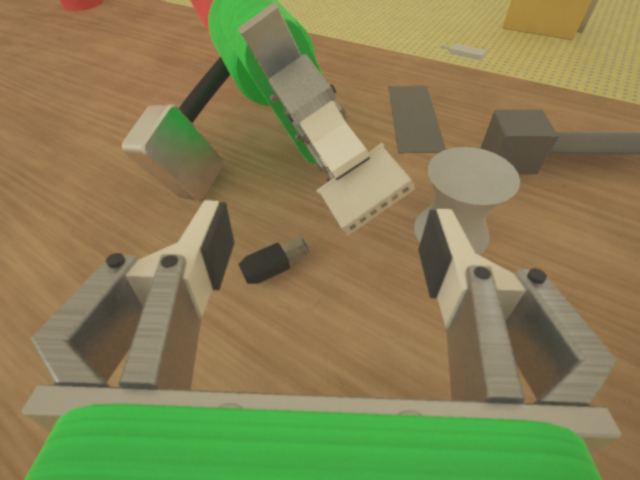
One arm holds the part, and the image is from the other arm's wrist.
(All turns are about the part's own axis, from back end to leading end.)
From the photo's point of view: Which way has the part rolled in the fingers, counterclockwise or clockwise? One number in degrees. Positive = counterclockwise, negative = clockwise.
4
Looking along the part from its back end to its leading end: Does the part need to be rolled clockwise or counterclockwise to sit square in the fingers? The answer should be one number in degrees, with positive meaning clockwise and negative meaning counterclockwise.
-4
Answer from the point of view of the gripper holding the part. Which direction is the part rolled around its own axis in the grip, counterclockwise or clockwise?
Clockwise
